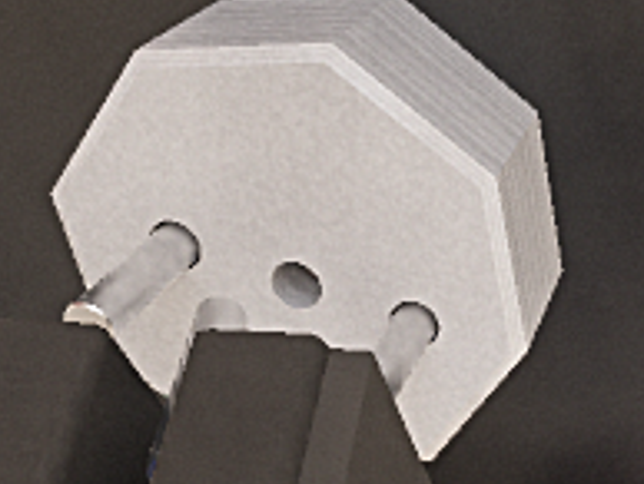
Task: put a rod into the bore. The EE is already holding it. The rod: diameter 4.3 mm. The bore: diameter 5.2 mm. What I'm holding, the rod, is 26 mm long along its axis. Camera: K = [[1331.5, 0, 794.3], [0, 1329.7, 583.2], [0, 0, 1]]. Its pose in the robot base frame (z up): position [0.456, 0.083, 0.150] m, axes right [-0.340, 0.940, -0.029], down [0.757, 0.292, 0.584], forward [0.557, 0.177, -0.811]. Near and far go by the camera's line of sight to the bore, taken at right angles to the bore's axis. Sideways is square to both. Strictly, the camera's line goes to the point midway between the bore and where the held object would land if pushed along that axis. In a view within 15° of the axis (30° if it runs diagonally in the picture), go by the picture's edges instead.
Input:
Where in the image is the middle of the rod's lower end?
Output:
(221, 317)
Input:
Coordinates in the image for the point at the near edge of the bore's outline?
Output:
(310, 269)
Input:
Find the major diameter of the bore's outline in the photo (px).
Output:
55 px
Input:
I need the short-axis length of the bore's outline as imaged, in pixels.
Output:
43 px
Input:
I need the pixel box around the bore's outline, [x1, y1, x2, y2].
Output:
[271, 261, 322, 309]
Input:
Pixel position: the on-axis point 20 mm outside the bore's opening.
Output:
(222, 374)
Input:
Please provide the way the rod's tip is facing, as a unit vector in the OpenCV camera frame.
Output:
[-0.21, -0.59, 0.78]
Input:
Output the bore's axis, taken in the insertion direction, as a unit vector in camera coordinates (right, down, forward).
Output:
[0.03, -0.58, 0.81]
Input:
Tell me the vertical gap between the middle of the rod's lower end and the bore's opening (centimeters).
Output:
1.9 cm
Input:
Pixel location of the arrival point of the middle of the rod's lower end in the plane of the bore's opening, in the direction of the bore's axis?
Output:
(292, 238)
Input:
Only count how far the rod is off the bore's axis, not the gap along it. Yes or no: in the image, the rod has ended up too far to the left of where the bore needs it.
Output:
Yes
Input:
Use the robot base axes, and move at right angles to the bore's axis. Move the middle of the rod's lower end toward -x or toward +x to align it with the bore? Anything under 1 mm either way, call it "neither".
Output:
+x
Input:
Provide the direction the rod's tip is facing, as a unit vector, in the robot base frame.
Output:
[0.06, -0.23, -0.97]
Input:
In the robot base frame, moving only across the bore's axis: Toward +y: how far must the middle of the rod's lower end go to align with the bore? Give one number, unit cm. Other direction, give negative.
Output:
0.1
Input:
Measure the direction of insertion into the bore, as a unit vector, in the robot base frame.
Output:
[0.00, 0.00, -1.00]
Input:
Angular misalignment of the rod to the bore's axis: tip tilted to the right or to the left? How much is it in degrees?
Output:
Unclear from this view: probably between 32 degrees left and 2 degrees right. I'd look again from closer, or from another side.
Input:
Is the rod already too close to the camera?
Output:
Yes
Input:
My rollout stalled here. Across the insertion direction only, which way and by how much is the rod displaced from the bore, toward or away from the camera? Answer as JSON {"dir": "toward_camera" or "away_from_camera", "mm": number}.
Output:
{"dir": "toward_camera", "mm": 4}
